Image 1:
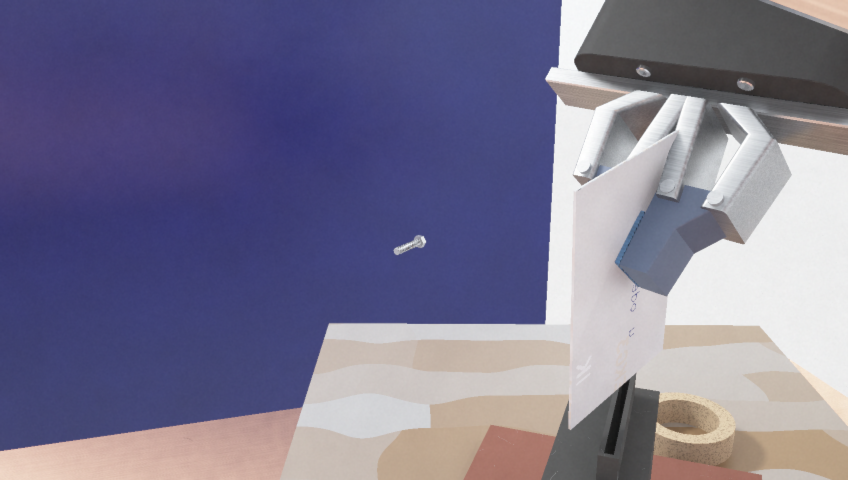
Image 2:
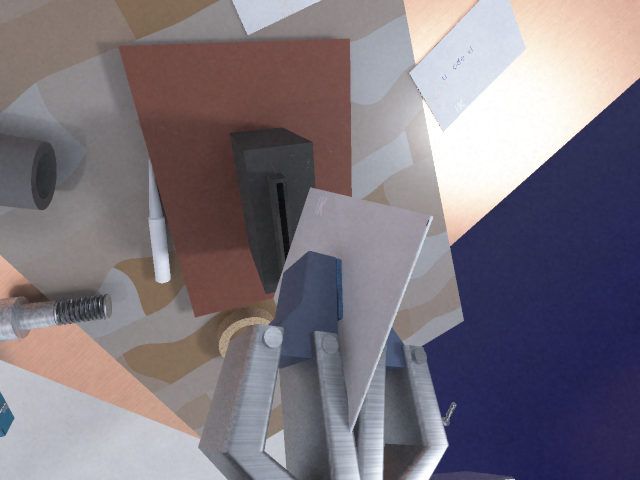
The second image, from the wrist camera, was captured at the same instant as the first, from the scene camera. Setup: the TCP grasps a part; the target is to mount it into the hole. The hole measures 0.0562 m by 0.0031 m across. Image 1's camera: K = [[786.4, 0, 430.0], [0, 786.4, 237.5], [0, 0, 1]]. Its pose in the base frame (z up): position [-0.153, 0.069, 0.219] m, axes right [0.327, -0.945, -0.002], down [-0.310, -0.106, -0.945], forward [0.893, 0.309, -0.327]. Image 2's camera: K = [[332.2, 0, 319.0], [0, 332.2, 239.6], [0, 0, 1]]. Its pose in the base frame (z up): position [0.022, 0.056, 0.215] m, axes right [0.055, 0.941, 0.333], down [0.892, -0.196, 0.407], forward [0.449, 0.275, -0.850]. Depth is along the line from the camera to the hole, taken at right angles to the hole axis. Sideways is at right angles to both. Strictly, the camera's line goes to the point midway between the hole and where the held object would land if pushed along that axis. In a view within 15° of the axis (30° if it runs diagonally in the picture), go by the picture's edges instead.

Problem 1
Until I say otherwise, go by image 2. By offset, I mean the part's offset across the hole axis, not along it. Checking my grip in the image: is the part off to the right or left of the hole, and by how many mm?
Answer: Right, 1.3 mm
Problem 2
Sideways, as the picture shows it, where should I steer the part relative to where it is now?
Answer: Further left
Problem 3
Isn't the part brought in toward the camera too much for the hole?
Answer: Yes
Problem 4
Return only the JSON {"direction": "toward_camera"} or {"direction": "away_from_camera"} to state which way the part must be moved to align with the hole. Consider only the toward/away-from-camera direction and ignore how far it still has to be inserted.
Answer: {"direction": "away_from_camera"}
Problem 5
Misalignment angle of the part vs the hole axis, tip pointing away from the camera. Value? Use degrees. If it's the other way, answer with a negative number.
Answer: 11
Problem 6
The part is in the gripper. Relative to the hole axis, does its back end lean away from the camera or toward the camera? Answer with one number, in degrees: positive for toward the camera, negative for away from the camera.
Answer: 11
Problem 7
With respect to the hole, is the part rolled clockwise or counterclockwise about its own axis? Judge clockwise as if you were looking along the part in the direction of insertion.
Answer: Clockwise
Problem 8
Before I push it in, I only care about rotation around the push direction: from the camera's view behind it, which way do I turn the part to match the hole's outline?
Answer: Counterclockwise
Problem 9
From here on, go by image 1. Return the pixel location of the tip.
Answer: [618, 387]
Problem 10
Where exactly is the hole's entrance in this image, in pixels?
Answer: [619, 408]
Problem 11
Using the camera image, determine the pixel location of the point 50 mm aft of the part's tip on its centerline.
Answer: [625, 263]
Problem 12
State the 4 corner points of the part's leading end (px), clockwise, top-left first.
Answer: [571, 426], [658, 350], [660, 351], [573, 428]
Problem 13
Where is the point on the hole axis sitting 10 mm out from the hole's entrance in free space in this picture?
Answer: [621, 383]
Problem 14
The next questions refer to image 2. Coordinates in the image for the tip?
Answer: [292, 244]
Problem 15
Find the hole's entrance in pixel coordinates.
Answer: [285, 239]
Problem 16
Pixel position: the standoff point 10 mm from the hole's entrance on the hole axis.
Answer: [291, 248]
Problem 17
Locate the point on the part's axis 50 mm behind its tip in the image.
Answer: [330, 279]
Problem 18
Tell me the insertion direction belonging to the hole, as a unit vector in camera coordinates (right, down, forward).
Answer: [-0.33, -0.41, 0.85]
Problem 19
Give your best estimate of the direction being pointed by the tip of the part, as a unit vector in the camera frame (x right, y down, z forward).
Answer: [-0.32, -0.22, 0.92]
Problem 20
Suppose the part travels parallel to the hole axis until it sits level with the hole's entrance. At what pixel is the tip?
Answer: [287, 236]
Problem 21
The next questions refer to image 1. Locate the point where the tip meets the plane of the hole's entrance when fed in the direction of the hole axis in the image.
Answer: [616, 410]
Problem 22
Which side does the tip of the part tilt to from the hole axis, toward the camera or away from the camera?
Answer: Away
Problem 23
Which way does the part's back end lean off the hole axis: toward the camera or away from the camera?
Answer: Toward
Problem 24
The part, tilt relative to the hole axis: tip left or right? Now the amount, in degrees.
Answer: Right, 1°
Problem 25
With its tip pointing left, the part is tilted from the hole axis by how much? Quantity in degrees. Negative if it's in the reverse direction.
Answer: -1
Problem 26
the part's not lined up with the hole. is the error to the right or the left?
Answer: to the left
